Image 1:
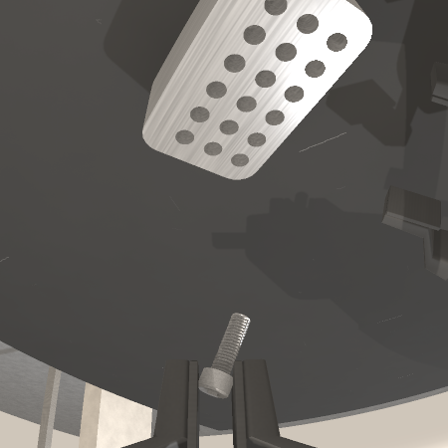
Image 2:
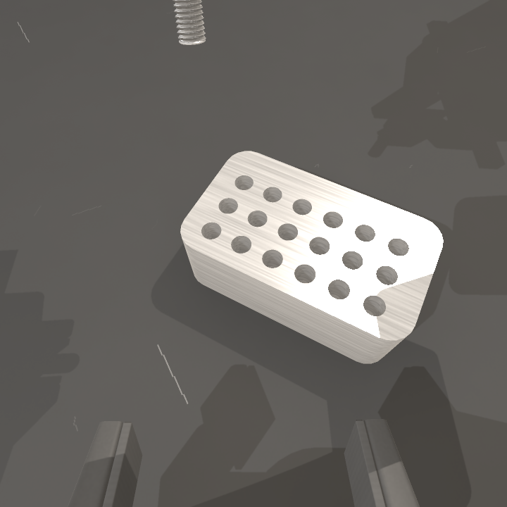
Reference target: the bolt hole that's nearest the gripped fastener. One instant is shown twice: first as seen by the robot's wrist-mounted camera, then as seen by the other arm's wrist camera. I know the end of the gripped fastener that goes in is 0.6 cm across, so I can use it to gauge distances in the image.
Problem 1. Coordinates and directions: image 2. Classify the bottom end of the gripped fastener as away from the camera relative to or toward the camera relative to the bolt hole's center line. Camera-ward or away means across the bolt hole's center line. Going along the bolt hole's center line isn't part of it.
away

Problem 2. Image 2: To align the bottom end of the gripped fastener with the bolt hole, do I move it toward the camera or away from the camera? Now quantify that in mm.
toward, 2.1 mm

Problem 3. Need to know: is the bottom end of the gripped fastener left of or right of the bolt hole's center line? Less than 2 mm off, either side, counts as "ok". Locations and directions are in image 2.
right

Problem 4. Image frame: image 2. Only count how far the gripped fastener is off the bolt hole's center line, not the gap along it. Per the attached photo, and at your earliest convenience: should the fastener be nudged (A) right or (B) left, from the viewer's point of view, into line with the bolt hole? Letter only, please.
B

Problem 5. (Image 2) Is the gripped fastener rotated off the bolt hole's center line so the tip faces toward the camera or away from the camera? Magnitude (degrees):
toward, 21 degrees

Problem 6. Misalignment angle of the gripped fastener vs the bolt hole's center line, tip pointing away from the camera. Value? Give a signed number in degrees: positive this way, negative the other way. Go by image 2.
-21
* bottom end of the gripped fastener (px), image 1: [241, 317]
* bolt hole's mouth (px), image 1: [239, 160]
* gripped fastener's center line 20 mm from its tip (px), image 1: [218, 377]
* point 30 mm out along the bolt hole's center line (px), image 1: [243, 216]
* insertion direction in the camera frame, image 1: [-0.02, -0.74, 0.68]
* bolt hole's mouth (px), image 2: [211, 230]
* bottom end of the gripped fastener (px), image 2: [192, 41]
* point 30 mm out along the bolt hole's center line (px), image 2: [201, 179]
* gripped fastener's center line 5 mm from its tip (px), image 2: [189, 15]
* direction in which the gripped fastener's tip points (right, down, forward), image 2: [0.04, 0.76, 0.65]
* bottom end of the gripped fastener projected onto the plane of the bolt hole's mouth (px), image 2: [220, 224]
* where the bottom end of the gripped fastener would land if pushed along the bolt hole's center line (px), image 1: [233, 154]
